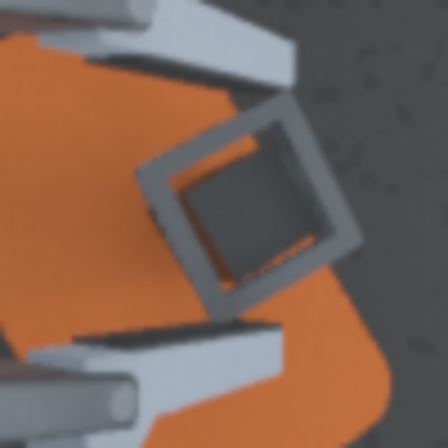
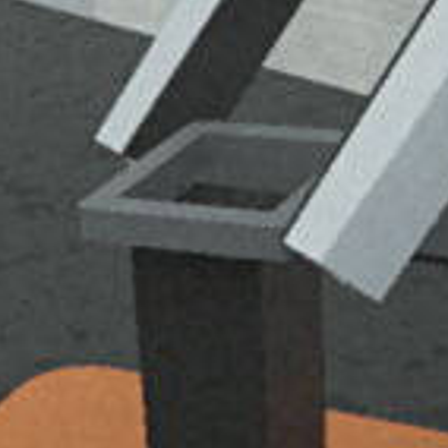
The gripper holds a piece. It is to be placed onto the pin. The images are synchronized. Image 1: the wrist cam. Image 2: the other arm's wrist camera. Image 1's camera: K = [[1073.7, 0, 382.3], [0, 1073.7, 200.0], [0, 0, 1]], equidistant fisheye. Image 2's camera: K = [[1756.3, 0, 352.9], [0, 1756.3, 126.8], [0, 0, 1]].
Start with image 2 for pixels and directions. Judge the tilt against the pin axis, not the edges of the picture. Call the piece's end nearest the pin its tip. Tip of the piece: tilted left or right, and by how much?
Right by 5°
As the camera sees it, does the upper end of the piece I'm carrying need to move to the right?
Yes
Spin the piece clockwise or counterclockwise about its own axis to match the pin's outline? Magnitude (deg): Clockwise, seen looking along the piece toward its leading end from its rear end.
counterclockwise, 3°
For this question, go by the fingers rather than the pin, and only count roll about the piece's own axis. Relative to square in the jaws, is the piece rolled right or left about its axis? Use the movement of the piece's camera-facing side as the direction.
right
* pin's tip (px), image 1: (254, 212)
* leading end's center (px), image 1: (246, 206)
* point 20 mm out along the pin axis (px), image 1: (286, 206)
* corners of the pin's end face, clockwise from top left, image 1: (184, 194), (271, 141), (323, 229), (238, 283)
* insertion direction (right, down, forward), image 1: [-0.33, 0.05, 0.94]
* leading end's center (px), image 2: (241, 203)
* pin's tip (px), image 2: (226, 216)
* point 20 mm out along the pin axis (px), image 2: (216, 50)
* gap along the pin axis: 1 mm
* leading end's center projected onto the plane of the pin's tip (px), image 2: (241, 215)
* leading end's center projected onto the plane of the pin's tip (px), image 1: (244, 207)
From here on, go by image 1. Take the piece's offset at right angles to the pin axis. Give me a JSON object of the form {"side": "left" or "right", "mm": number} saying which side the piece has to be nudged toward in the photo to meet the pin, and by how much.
{"side": "right", "mm": 2}
